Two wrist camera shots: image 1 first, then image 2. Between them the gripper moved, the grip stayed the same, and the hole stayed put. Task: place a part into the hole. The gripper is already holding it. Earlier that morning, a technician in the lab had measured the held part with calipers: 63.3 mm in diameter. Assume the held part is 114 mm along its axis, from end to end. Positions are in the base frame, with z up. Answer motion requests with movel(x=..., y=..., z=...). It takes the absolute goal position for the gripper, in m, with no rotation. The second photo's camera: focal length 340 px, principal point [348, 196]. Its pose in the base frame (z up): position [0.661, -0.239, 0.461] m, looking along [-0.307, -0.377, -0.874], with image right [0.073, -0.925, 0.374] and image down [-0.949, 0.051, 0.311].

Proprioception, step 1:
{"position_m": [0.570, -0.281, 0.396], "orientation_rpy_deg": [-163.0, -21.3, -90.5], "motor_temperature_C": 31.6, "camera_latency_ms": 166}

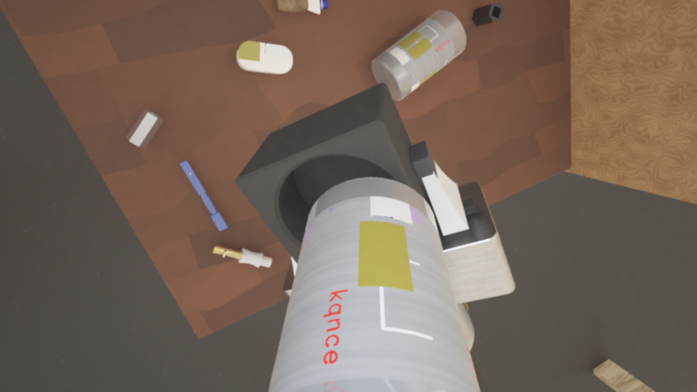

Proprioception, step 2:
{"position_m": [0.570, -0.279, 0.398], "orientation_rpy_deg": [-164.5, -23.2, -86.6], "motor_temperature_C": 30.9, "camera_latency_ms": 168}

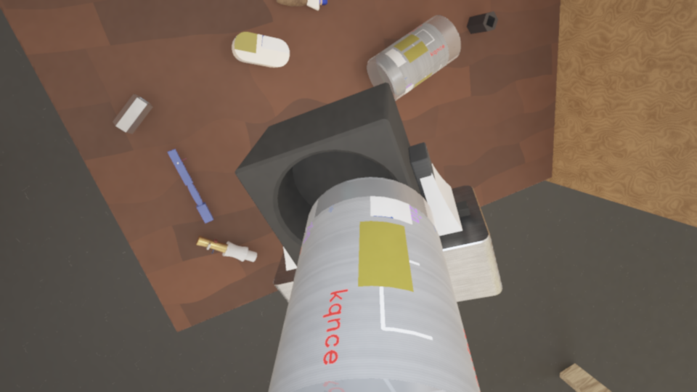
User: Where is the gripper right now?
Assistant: [0.570, -0.279, 0.398]

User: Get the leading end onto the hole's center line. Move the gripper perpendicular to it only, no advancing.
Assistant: movel(x=0.569, y=-0.264, z=0.390)

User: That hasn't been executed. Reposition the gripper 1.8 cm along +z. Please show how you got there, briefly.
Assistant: Now at [0.570, -0.279, 0.398]
Move by [0.000, 0.000, 0.018]
x: 0.570 + 0.000 = 0.570
y: -0.279 + 0.000 = -0.279
z: 0.398 + 0.018 = 0.416
Answer: movel(x=0.570, y=-0.279, z=0.416)

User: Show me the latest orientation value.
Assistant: [-164.5, -23.2, -86.6]

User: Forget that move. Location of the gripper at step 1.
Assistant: [0.570, -0.281, 0.396]
